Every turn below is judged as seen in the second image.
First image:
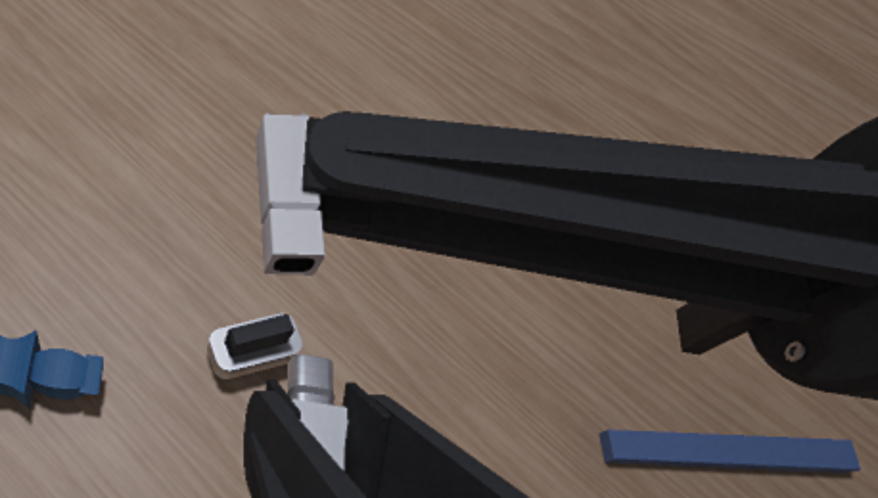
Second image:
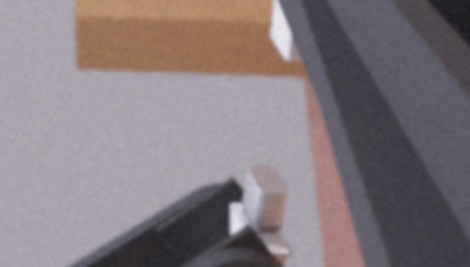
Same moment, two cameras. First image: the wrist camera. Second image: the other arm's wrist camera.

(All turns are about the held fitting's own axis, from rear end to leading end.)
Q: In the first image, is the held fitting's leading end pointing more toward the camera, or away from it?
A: away
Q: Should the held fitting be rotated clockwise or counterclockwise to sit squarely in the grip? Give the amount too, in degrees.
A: 6 degrees clockwise
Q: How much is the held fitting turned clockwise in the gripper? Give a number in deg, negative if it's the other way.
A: -6
